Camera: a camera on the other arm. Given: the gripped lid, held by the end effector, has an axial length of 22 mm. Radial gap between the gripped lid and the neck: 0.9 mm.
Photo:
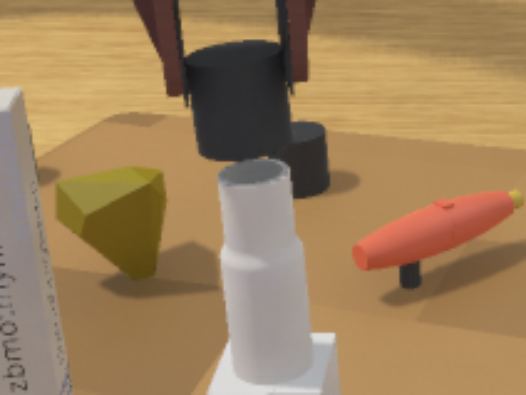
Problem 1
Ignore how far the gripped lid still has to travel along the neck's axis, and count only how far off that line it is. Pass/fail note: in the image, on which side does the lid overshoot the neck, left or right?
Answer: Left
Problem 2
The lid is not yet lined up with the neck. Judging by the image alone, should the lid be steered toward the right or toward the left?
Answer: Toward the right
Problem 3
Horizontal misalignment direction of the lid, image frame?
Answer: left
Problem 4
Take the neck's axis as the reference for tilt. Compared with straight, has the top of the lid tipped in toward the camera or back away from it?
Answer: It has tipped 2.5 degrees back away from the camera.
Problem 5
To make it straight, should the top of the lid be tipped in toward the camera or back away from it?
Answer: It should be tipped 2.5 degrees in toward the camera.
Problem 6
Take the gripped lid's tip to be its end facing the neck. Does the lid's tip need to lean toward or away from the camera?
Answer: It needs to lean away from the camera.
